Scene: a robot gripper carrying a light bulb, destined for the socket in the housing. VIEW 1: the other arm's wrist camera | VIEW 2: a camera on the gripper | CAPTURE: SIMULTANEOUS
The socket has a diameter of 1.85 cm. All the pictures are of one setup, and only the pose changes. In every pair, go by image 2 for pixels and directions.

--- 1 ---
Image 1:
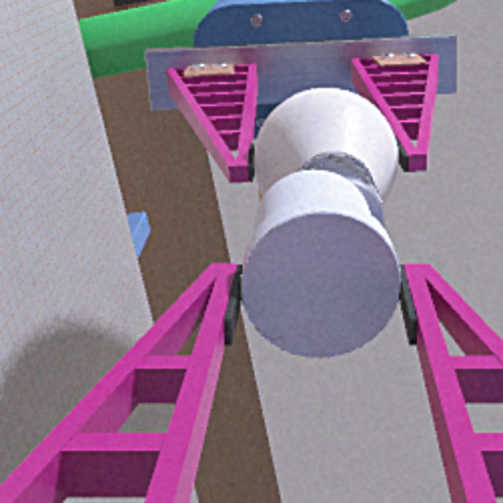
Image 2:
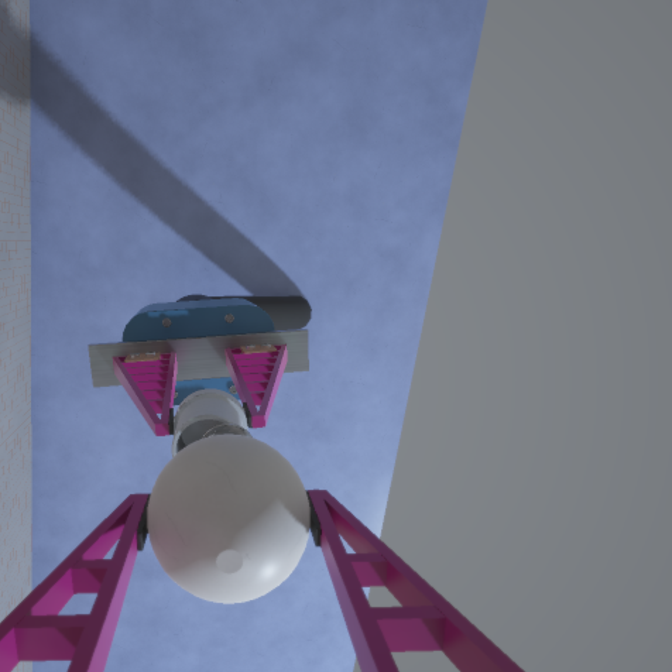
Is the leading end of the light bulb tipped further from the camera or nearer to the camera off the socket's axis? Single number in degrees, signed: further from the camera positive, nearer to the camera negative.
0

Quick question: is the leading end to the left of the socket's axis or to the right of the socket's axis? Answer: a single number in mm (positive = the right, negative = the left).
5.4
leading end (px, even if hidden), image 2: (227, 450)
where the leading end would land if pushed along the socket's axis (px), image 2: (227, 449)
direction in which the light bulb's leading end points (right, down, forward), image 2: [-0.01, -0.23, 0.97]
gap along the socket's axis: 0.7 mm

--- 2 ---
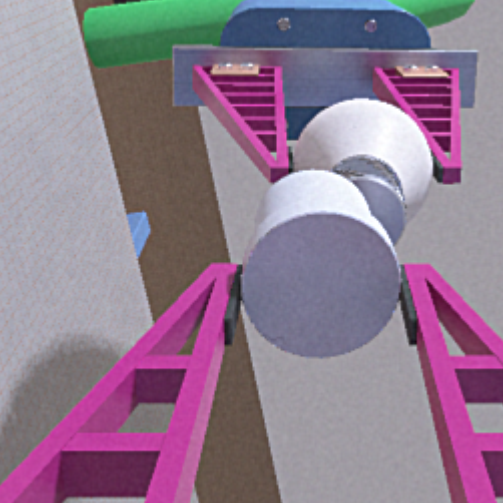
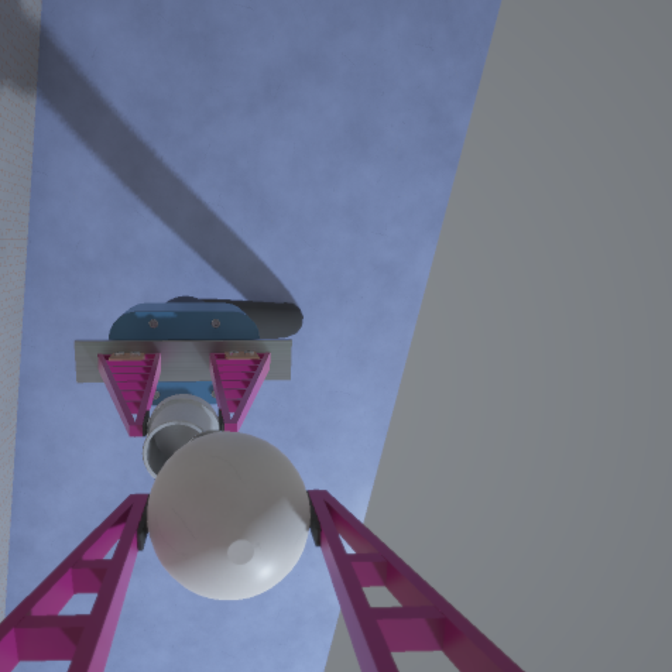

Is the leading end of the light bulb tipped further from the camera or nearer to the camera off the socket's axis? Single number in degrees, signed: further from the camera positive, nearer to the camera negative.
5

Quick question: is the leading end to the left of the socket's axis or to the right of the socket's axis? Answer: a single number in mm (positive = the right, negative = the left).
9.7
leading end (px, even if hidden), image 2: (211, 457)
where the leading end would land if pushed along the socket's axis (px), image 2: (212, 451)
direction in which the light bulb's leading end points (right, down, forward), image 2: [-0.13, -0.16, 0.98]
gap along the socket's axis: 4.6 mm

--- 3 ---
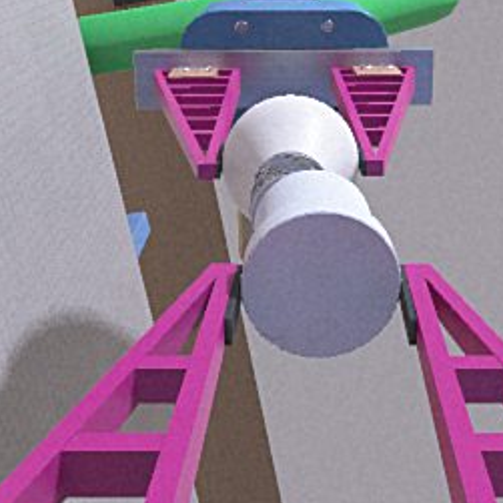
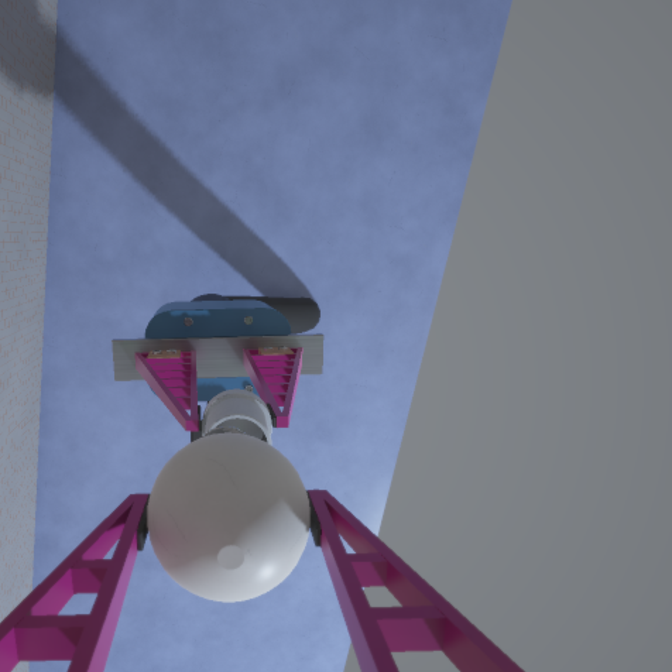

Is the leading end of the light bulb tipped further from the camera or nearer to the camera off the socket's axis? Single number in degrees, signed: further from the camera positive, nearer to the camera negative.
2

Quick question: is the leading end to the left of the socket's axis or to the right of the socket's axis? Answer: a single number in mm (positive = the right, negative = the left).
-3.6
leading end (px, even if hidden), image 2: (225, 453)
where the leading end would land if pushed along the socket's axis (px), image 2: (225, 439)
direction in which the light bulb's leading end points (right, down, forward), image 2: [-0.03, -0.20, 0.98]
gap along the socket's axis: 10.8 mm

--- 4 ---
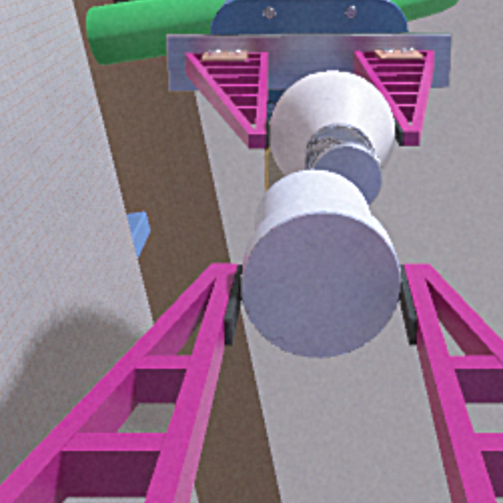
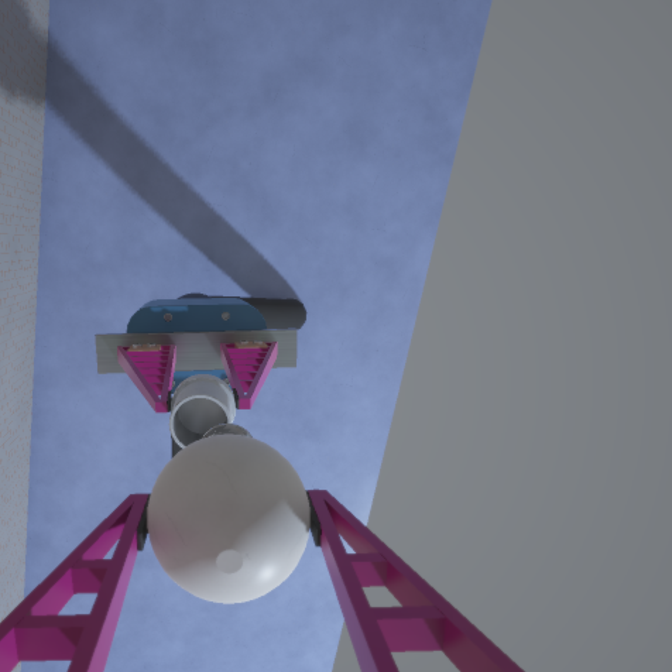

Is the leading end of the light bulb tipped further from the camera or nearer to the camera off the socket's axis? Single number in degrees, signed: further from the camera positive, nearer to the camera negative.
0

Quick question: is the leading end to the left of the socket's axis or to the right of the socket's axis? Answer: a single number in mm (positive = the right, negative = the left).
8.8
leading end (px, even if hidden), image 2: (227, 450)
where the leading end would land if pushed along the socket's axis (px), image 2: (227, 422)
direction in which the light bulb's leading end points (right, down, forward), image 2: [-0.01, -0.23, 0.97]
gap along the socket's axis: 25.7 mm

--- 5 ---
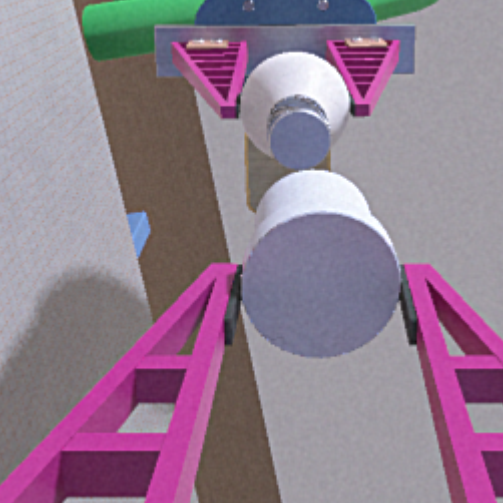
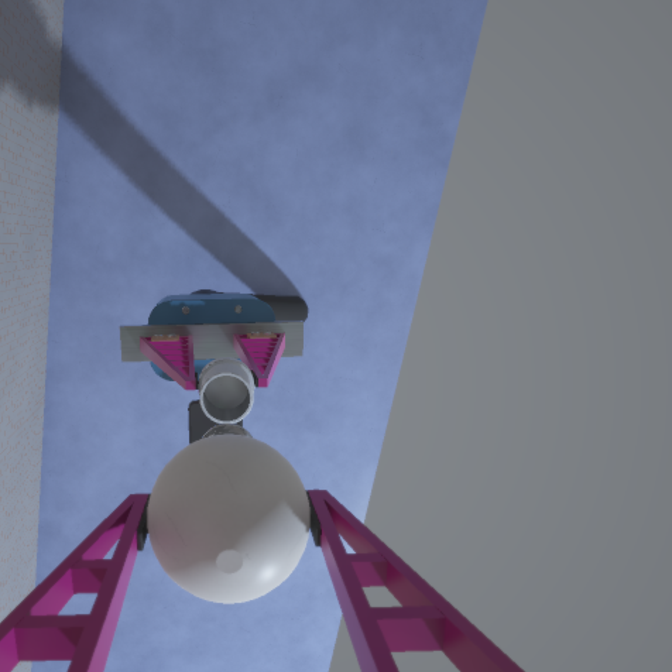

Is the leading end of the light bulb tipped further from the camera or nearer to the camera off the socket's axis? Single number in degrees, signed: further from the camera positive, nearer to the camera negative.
0

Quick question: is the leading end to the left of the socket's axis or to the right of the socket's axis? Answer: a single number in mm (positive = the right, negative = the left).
0.0
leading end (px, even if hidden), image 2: (227, 450)
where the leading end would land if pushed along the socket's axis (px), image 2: (226, 398)
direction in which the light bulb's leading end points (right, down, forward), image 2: [-0.01, -0.23, 0.97]
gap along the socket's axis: 54.8 mm

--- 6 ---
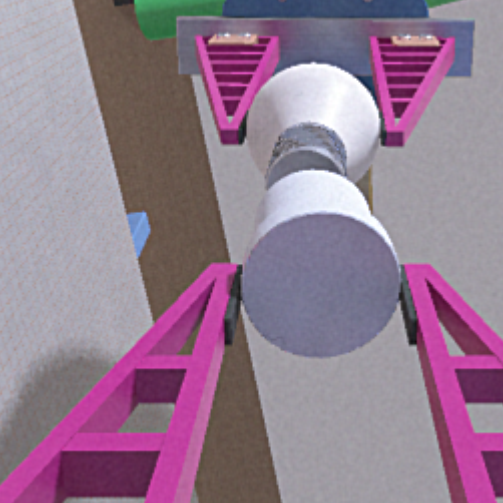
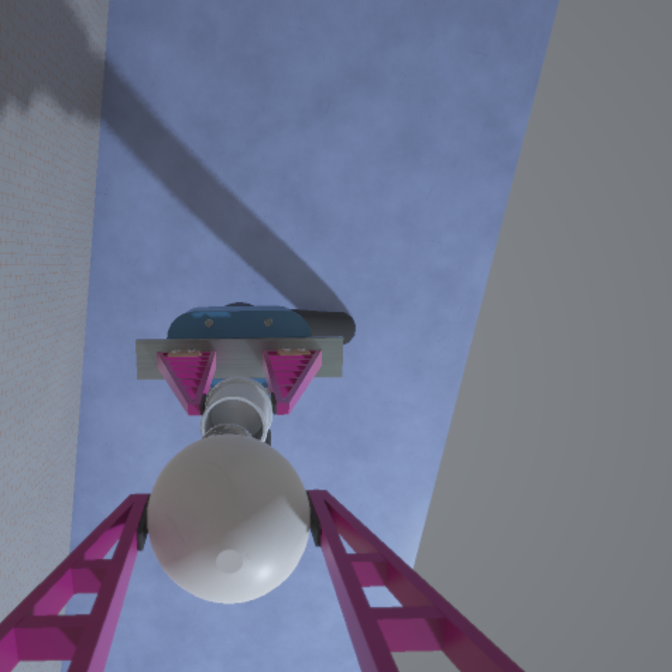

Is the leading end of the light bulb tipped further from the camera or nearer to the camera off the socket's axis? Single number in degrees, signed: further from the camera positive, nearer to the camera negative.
-1
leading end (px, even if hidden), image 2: (227, 450)
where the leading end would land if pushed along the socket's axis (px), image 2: (232, 434)
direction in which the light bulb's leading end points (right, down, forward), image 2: [-0.01, -0.23, 0.97]
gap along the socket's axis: 15.3 mm
